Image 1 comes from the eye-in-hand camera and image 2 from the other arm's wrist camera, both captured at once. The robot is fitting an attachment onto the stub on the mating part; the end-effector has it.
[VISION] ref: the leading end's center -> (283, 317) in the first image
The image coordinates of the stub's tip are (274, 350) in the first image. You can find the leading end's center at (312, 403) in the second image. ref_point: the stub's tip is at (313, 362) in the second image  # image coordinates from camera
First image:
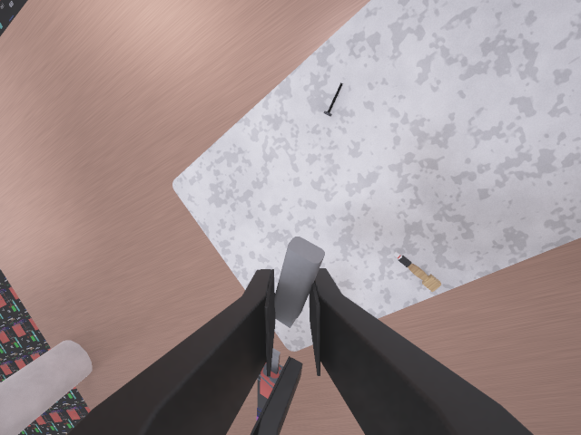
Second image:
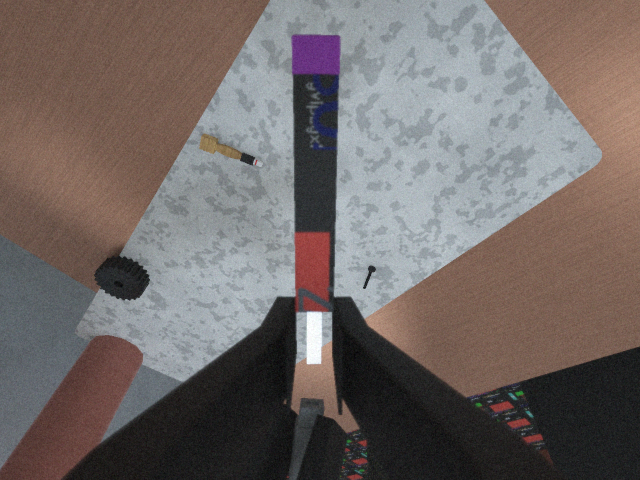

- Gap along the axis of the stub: 2.3 cm
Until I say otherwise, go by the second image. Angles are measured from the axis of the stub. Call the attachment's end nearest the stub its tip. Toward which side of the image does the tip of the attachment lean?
Right
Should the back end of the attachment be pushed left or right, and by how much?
Right, 6.2°
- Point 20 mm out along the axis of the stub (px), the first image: (276, 329)
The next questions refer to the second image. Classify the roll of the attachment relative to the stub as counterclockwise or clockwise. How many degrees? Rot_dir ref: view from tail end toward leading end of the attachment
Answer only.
Clockwise, 1.0°
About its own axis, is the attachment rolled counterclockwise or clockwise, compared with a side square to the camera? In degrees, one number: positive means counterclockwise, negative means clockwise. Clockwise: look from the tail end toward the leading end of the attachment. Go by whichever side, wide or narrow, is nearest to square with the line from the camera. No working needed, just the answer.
-8.3
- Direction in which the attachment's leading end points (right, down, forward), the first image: [-0.16, 0.69, 0.71]
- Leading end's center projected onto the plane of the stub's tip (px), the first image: (281, 341)
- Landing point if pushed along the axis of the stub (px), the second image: (312, 354)
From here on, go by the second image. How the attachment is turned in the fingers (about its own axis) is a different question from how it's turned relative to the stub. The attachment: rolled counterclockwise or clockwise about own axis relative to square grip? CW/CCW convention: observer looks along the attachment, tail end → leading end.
Clockwise
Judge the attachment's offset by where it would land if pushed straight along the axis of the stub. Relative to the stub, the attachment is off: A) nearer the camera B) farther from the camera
B
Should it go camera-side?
Yes.
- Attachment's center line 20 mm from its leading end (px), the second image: (307, 442)
